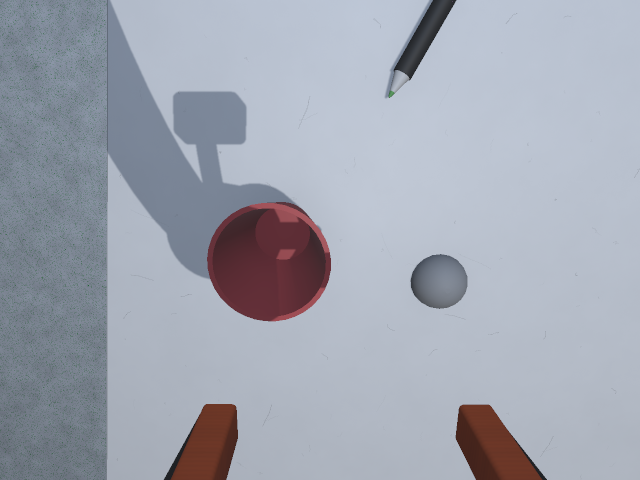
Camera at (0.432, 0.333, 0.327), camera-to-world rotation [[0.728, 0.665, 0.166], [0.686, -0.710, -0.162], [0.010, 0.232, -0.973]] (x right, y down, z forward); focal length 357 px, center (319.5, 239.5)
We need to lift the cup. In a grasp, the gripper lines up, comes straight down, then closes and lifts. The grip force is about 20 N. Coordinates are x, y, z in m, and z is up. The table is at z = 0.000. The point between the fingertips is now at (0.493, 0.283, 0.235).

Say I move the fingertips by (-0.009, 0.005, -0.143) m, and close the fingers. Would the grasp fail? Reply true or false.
false

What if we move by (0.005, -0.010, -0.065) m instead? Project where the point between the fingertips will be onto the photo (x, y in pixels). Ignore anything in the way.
(328, 343)

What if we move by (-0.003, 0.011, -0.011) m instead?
(361, 372)

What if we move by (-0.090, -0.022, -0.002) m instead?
(55, 278)

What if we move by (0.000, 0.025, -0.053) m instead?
(377, 296)

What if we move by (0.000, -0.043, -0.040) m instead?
(269, 417)

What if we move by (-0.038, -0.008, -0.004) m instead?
(236, 352)

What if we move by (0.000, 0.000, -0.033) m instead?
(340, 361)

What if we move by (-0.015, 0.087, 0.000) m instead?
(543, 174)
